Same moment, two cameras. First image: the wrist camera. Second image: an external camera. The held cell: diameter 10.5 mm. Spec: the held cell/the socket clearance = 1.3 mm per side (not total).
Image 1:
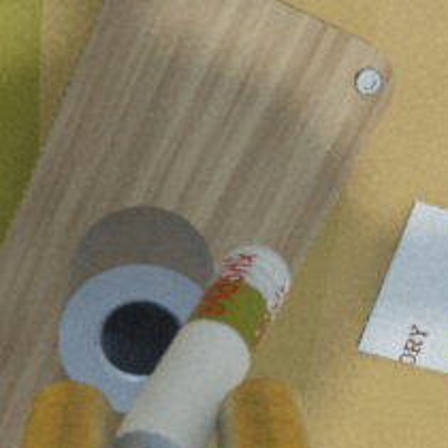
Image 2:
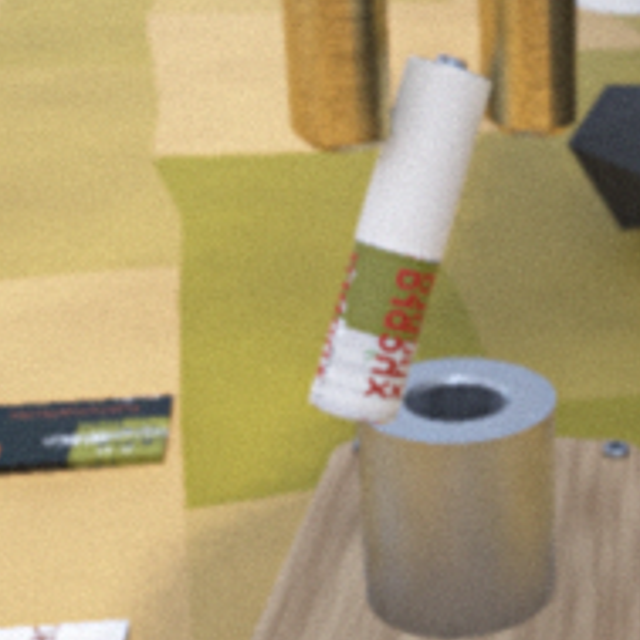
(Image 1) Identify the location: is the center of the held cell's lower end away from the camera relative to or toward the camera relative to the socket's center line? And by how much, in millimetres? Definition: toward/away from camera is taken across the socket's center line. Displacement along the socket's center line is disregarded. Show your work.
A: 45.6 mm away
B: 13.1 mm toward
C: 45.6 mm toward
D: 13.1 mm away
Image 1: tip at (256, 273), socket at (140, 341)
Image 2: tip at (352, 412), socket at (457, 398)
Let g be the gap along the axis, d the offset away from image 1's camera, and s the offset to the right in image 1
s ≈ 18.8 mm
In image 1 it looks -10.8 mm out along the axis: 0.42 g + 0.9 d - 0.12 s = -10.8
In image 2 it looks -1.3 mm out along the axis: 0.9 g + 0.4 d - 0.16 s = -1.3
Solving: g = 7.7 mm, d = -13.1 mm
So: B

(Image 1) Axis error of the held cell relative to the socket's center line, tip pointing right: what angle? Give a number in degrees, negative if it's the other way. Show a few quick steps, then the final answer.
Tip at (256, 273)
30 mm back along its center line: (189, 393)
If it were straight, that would be at (277, 361)
The difference has a component of 89.9 px left
At about 8.03 px/mm, that's 89.9 / 8.03 = 11.2 mm
Its back end leans asin(11.2 / 30) = 22° that way, so its tip points right
So: 22

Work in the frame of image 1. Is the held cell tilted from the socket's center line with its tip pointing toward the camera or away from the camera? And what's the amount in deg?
Toward, 10°

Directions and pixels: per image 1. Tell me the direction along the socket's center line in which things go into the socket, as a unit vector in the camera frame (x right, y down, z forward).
[0.01, -0.42, 0.91]

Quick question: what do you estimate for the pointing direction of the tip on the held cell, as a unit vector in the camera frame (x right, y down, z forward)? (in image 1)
[0.37, -0.55, 0.75]

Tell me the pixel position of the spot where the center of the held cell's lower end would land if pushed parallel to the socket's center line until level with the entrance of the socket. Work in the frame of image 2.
(355, 468)

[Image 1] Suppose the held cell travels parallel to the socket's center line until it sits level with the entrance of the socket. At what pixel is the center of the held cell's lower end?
(252, 255)
